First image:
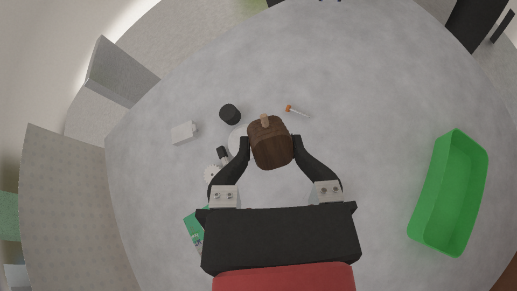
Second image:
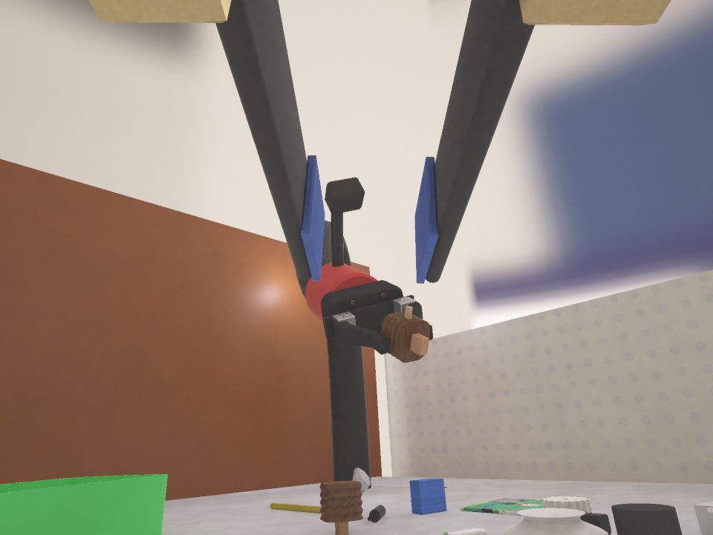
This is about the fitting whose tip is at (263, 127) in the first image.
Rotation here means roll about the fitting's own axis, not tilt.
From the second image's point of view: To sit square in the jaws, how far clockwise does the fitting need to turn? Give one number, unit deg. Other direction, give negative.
-11
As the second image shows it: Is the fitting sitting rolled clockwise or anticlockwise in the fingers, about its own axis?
Clockwise
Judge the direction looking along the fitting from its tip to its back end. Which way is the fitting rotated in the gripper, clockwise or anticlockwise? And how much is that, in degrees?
Clockwise, 11°
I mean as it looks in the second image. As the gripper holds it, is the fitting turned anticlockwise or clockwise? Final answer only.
Clockwise
